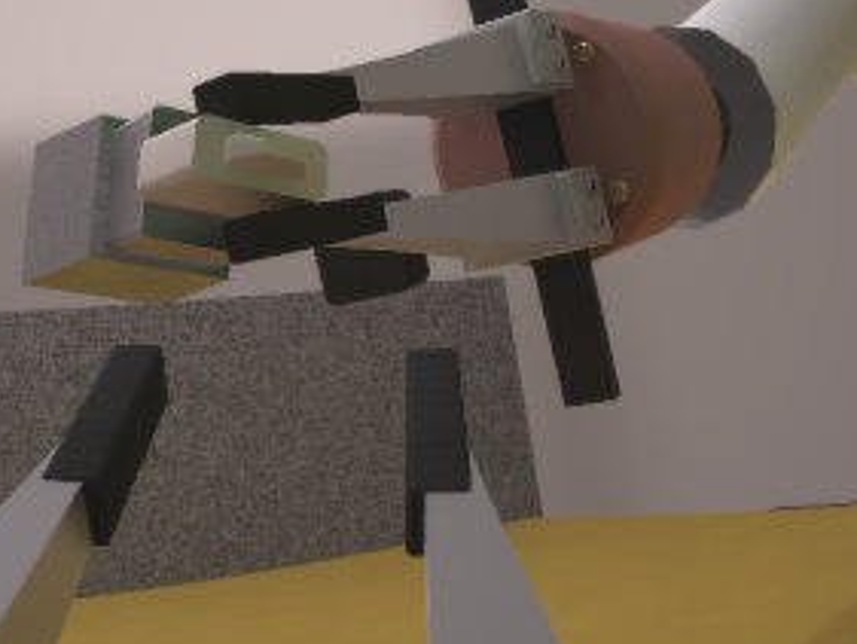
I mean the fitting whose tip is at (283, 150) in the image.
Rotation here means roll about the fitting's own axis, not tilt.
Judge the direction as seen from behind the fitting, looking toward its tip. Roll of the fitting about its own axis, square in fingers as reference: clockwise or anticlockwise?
anticlockwise
